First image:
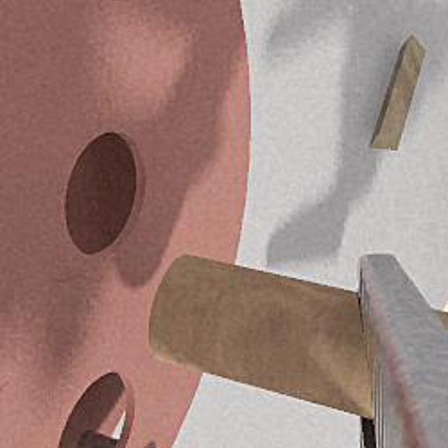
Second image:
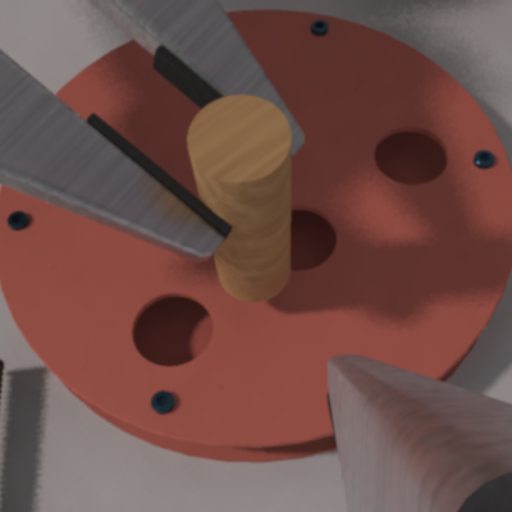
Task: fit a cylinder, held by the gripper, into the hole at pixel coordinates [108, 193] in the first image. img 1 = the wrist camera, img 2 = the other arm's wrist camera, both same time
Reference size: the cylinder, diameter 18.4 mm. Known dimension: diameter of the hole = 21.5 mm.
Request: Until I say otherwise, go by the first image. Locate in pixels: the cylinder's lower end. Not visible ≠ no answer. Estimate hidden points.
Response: (175, 306)
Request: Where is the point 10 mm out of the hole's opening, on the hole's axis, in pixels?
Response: (158, 202)
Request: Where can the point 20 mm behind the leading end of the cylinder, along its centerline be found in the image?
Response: (282, 333)
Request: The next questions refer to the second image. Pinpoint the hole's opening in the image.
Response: (298, 237)
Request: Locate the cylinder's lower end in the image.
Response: (254, 268)
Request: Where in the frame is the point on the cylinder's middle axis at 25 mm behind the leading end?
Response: (248, 218)
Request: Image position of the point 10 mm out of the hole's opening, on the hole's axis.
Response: (298, 216)
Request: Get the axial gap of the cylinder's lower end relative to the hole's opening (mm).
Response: 11.1
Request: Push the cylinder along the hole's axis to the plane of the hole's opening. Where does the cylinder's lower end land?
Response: (256, 290)
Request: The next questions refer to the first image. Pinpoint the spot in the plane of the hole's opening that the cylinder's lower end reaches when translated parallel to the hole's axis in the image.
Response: (123, 294)
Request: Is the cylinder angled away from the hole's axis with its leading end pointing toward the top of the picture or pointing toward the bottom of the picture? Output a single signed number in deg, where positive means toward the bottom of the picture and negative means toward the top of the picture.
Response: -1
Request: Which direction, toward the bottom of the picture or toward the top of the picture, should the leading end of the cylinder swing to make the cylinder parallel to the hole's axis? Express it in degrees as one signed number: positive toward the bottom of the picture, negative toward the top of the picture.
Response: 1
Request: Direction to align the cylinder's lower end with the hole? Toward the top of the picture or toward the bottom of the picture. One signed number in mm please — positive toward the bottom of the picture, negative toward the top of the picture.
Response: -16.4
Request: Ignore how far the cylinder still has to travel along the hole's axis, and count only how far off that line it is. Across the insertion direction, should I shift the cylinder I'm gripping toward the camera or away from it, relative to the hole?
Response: I should shift it toward the camera.
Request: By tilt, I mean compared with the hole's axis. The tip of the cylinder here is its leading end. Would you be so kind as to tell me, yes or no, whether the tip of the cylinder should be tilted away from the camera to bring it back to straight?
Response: Yes
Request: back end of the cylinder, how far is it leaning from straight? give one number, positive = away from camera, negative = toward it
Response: +5°
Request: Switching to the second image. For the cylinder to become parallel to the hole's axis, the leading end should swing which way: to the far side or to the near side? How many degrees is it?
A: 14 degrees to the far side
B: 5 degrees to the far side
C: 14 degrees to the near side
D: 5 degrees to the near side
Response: D
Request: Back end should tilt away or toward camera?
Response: away
